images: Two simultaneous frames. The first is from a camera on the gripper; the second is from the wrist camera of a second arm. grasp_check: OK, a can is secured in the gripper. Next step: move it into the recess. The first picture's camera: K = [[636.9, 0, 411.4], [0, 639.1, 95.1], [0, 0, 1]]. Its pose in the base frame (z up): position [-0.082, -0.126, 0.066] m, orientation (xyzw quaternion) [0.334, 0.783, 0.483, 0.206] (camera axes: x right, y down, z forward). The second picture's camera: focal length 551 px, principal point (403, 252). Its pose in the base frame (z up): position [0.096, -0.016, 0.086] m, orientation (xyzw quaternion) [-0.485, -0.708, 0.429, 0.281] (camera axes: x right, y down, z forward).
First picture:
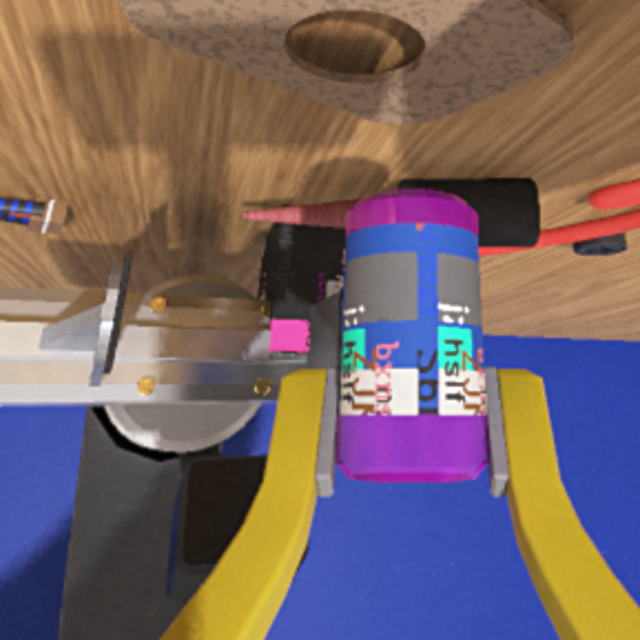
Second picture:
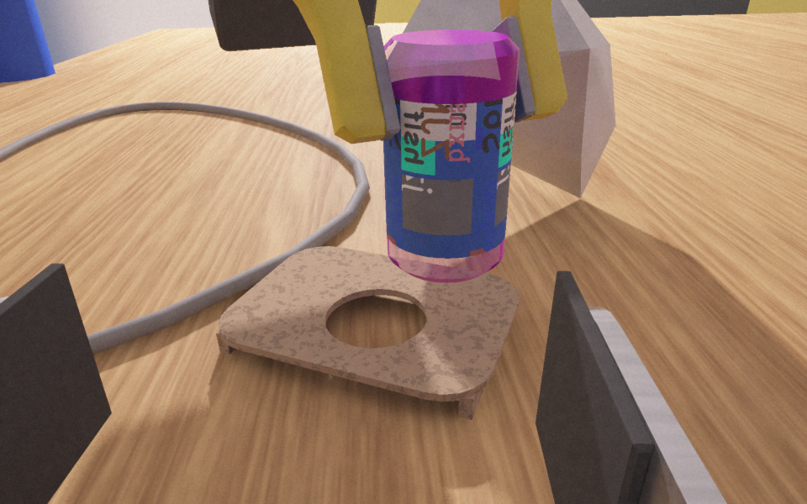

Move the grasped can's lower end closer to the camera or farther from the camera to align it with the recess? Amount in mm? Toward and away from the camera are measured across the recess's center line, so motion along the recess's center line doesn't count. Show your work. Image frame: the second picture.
The second picture: leading end at (444, 257), recess at (376, 316)
The first picture: leading end at (411, 206), recess at (355, 50)
Let g be the gap along the axis, d the offset away from the second picture's camera, and s the offset to the right in the second picture
s ≈ 15.7 mm
In the second picture it looks 11.2 mm out along the axis: 0.82 g + 0.57 d - 0.04 s = 11.2
In the first picture it looks 28.1 mm out along the axis: 0.86 g - 0.49 d + 0.14 s = 28.1
Solving: g = 23.0 mm, d = -12.4 mm
Final answer: 12.4 mm farther
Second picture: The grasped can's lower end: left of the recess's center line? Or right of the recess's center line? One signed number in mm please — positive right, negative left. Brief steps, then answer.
Leading end at (444, 257), recess at (376, 316)
Gap along the axis ≈ 23.0 mm
Pushed straight in, it lands at (443, 346)
Its miss has a component of 66.3 px right
Scale that way ≈ 4.22 px/mm
Offset = 66.3 / 4.22 = 15.7 mm
Final answer: +15.7
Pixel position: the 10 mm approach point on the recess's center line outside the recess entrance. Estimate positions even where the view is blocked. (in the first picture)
(353, 101)
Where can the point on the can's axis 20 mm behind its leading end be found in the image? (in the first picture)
(411, 319)
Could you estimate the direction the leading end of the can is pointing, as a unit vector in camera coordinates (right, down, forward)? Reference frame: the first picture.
[0.00, -0.89, 0.45]
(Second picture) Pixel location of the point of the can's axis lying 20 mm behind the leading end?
(446, 165)
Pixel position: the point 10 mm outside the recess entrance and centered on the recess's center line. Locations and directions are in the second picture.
(374, 281)
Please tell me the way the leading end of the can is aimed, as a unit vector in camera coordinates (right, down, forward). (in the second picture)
[0.02, 0.88, 0.47]
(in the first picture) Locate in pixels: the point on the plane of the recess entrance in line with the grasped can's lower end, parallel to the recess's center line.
(411, 94)
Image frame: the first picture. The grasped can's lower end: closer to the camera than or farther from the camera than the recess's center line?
farther
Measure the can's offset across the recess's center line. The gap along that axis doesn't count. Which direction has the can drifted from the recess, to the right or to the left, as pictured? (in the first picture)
It has drifted to the right.
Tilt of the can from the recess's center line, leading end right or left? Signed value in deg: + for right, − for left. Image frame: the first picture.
0
